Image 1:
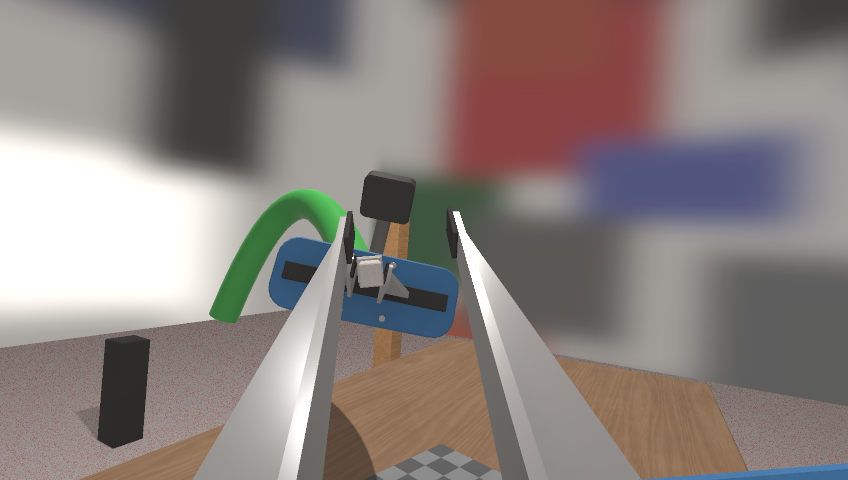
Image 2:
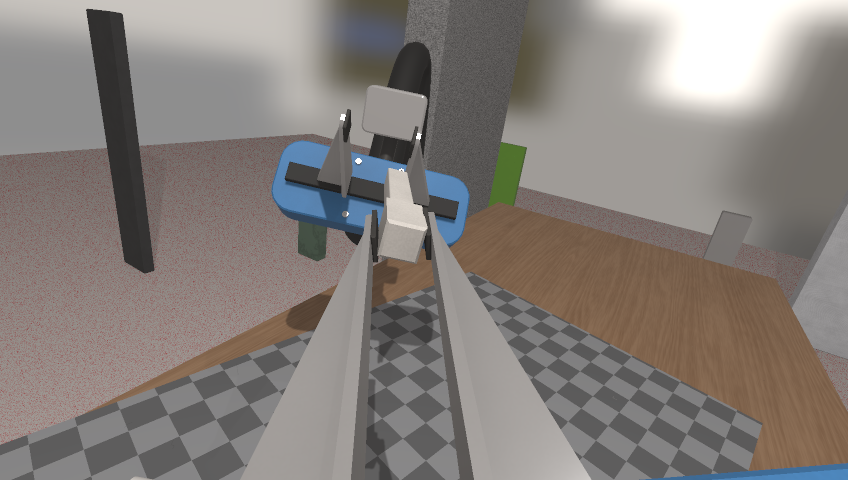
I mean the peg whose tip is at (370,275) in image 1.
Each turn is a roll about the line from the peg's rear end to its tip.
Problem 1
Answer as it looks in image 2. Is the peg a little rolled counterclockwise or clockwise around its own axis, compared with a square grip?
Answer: Clockwise

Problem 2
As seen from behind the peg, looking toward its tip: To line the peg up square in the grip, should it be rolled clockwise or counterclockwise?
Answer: Counterclockwise

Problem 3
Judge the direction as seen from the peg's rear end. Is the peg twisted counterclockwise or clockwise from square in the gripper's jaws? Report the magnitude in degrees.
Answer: Clockwise, 17.1°
